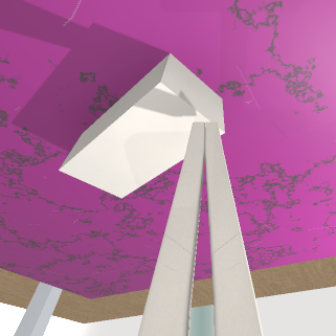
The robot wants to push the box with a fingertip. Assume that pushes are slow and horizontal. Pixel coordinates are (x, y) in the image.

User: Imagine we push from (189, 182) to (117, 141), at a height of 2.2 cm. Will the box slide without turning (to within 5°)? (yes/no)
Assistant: no
